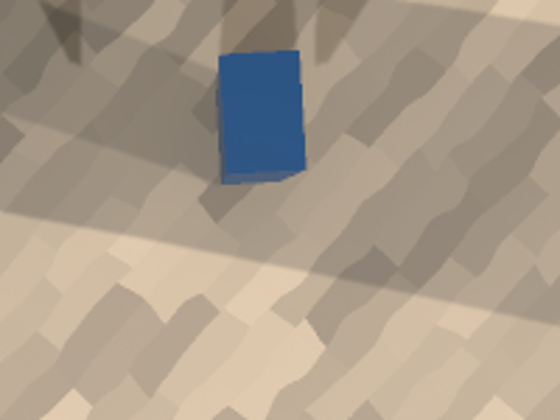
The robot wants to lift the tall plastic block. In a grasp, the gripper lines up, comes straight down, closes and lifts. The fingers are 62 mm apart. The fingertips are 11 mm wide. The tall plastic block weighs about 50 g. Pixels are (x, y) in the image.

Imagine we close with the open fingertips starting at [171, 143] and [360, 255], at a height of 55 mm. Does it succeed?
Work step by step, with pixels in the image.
Way in: clear.
The fingers overlap it by 43 mm from their tips.
They only catch its edge, so the first finger pushes it aside.
Answer: No.
